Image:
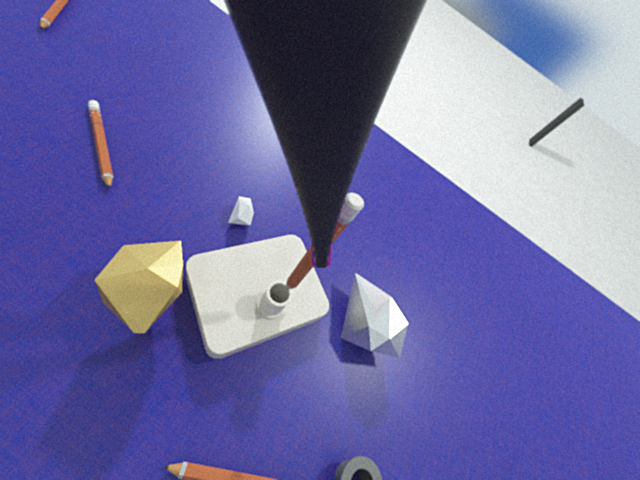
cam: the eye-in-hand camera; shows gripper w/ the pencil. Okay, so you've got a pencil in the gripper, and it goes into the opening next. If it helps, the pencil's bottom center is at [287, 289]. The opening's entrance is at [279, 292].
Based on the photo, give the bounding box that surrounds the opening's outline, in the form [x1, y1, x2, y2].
[269, 283, 289, 303]
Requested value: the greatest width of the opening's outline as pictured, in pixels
21
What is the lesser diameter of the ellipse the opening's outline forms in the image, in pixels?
20
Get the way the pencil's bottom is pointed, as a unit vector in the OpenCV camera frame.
[-0.35, 0.48, 0.80]
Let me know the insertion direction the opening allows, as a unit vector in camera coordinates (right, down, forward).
[-0.35, 0.48, 0.80]
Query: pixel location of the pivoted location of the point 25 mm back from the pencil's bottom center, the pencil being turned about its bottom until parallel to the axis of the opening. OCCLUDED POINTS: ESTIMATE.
[299, 273]
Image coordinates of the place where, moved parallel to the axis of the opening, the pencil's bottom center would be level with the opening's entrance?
[281, 297]
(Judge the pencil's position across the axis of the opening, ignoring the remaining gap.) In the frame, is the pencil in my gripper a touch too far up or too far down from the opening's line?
down
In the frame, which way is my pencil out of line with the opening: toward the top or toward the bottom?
bottom
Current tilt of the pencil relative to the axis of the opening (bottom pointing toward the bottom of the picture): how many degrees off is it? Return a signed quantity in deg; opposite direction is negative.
0.2
